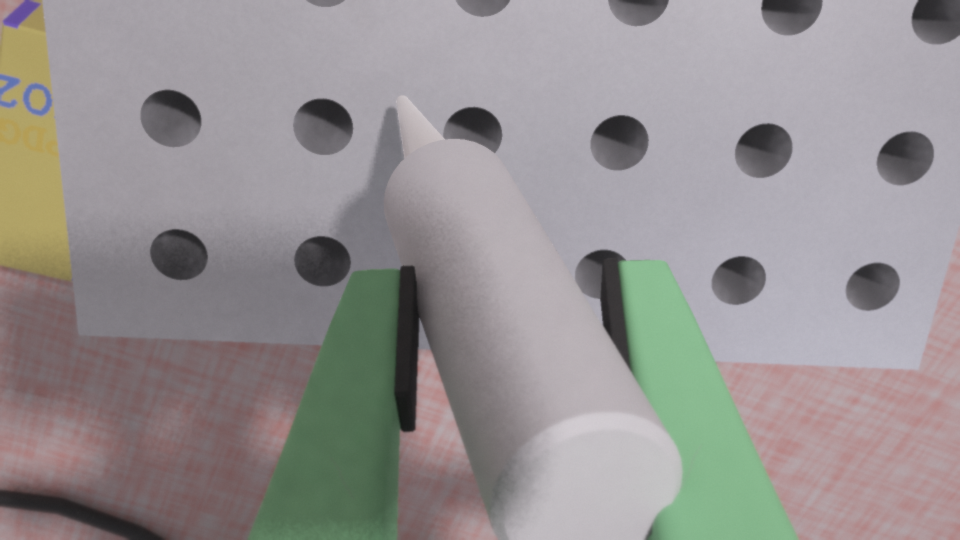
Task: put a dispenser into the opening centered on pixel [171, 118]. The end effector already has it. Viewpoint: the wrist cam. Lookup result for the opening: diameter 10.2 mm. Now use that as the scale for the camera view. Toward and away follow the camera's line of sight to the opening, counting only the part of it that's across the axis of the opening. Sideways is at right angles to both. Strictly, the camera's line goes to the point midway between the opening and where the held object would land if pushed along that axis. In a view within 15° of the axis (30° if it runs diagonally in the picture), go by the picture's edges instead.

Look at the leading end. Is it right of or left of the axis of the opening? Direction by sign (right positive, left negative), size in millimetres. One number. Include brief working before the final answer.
Leading end at (402, 101), opening at (171, 118)
Gap along the axis ≈ 9.8 mm
Pushed straight in, it lands at (403, 83)
Its miss has a component of 202.9 px right
Scale that way ≈ 6.07 px/mm
Offset = 202.9 / 6.07 = 33.4 mm
So: 33.4
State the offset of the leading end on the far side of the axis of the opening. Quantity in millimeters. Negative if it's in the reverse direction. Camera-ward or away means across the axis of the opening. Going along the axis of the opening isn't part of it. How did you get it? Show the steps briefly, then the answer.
Leading end at (402, 101), opening at (171, 118)
Gap along the axis ≈ 9.8 mm
Pushed straight in, it lands at (403, 83)
Its miss has a component of 123.0 px closer to the camera
Scale that way ≈ 5.6 px/mm
Offset = 123.0 / 5.6 = 22.0 mm
So: -22.0
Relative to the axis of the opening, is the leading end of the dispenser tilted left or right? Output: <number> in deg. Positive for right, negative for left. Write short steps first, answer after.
Leading end at (402, 101)
50 mm back along its center line: (469, 244)
If it were straight, that would be at (389, 229)
The difference has a component of 79.9 px right
At about 8.19 px/mm, that's 79.9 / 8.19 = 9.8 mm
Its rear end leans asin(9.8 / 50) = 11° that way, so its leading end points left
So: -11
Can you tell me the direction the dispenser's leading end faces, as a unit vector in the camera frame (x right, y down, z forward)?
[-0.23, -0.48, 0.85]
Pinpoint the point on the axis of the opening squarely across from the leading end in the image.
(157, 138)
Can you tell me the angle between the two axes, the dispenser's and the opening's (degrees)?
11°
